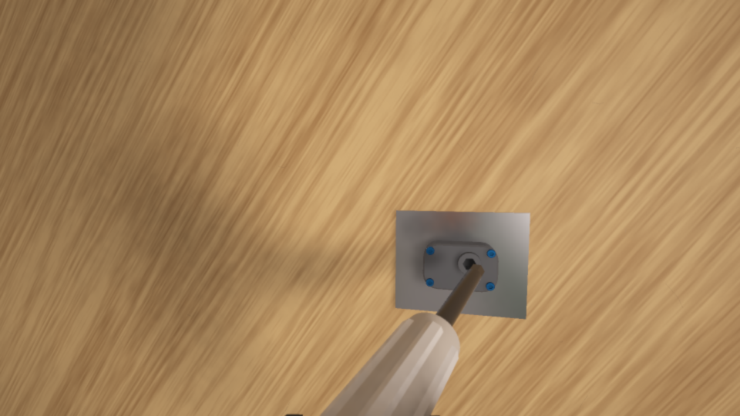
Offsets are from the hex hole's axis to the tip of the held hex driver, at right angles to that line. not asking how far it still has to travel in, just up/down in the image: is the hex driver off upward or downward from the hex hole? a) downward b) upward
b

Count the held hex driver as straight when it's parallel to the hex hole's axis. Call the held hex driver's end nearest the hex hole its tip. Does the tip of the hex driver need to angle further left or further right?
Further left

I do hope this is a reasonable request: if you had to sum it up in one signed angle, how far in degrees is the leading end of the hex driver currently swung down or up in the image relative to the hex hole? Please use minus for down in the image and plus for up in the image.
+7°

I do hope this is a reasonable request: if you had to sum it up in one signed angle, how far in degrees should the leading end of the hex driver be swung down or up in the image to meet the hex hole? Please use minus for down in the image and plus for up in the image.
-7°

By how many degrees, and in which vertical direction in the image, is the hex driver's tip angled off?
7° up

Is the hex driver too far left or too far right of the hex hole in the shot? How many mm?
Right, 2.4 mm

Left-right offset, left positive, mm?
-2.4 mm

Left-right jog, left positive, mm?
2.4 mm
